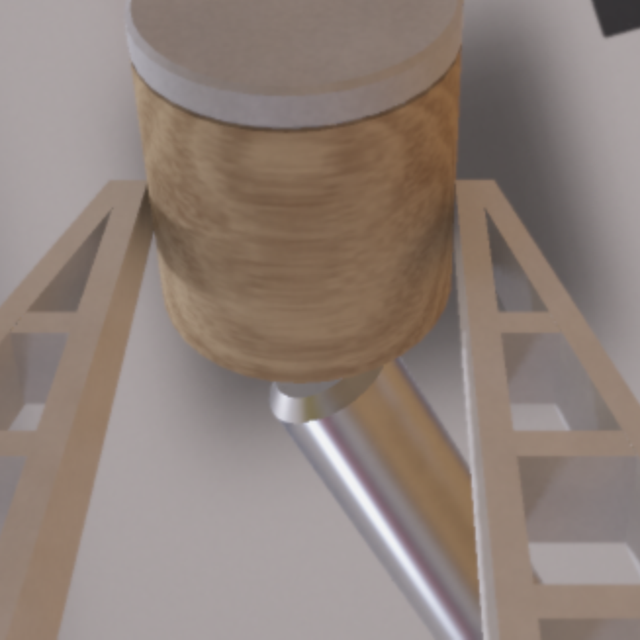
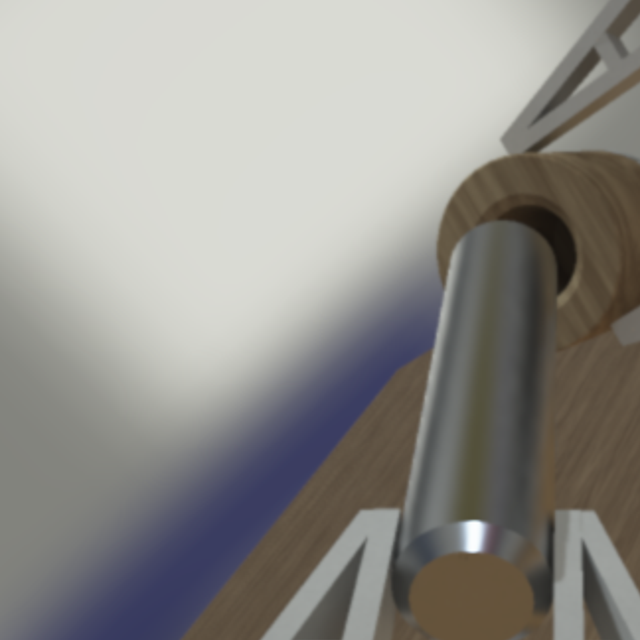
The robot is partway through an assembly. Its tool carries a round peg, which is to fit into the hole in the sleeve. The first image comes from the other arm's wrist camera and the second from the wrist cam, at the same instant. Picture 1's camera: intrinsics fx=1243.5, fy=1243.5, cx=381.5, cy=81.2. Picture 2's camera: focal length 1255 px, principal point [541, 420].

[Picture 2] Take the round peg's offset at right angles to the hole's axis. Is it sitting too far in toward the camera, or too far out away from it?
Too far in toward the camera

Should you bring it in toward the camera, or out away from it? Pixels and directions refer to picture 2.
Out away from it

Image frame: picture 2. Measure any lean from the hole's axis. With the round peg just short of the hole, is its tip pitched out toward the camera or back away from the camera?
Back away from the camera

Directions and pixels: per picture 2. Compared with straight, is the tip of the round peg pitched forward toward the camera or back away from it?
The tip is pitched back away from the camera.

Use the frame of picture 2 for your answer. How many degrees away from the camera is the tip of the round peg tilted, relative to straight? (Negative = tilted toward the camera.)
17°

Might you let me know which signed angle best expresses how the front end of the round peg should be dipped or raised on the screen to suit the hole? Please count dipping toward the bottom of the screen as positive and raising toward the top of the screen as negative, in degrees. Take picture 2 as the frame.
+23°

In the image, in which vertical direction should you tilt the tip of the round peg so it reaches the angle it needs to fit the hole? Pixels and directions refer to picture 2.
Down

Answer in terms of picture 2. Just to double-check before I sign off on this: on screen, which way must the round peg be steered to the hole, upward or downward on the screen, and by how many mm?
Upward, 0.6 mm
